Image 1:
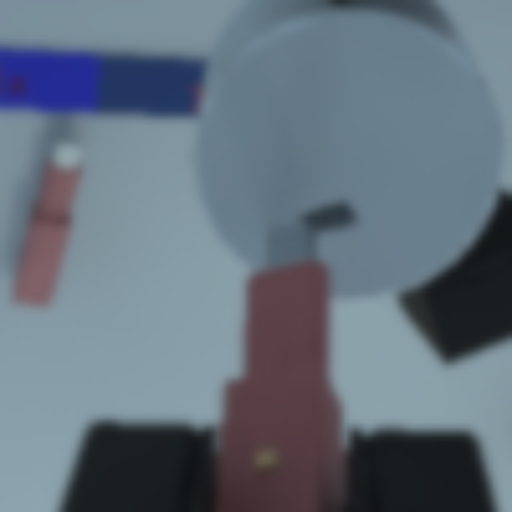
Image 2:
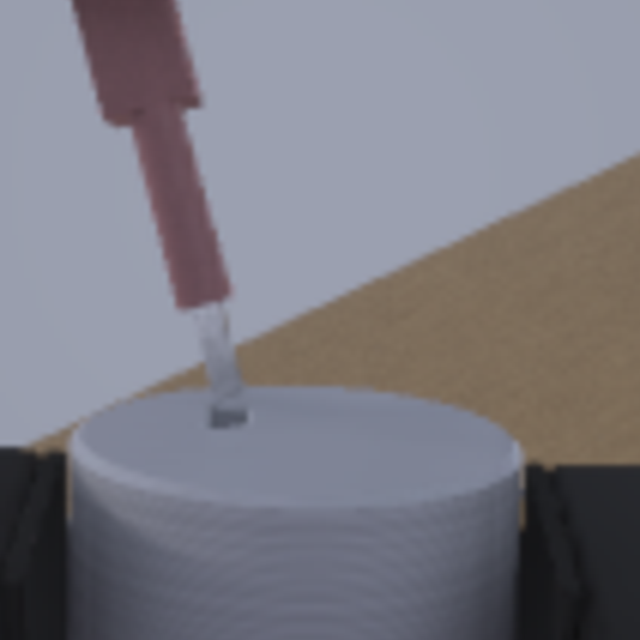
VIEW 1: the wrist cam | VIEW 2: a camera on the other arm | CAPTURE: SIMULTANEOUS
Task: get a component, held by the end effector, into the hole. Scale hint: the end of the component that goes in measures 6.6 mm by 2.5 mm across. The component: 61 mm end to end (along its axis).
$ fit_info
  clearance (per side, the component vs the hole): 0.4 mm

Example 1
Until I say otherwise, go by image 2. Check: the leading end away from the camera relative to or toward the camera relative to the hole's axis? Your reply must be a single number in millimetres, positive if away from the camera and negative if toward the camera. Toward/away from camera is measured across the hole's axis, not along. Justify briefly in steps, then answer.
Image 2: leading end at (230, 395), hole at (227, 417)
Image 1: leading end at (290, 232), hole at (326, 218)
Let g be the gap along the axis, d the offset away from image 2's camera, and s the offset to the right in image 2
s ≈ 0.2 mm
In image 2 it looks 2.0 mm out along the axis: 0.97 g + 0.24 d = 2.0
In image 1 it looks -4.7 mm across the axis (right is positive): -0.97 d - 0.25 s = -4.7
Solving: g = 0.9 mm, d = 4.8 mm
Final answer: +4.8
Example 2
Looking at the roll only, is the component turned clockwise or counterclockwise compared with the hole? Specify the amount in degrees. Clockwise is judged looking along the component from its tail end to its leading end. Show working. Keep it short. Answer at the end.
Across its leading end, its midline runs from (217, 398) to (244, 391)
Matched to the hole, that would run from (217, 398) to (244, 391)
So it's rolled about 0°
Final answer: 0°
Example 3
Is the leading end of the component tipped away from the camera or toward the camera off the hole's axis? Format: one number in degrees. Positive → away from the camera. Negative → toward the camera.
-8
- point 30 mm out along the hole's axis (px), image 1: (337, 329)
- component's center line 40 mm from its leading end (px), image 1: (281, 490)
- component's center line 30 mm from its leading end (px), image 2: (147, 83)
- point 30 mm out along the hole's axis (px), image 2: (236, 81)
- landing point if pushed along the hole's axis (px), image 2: (230, 404)
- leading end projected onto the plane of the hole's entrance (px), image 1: (290, 229)
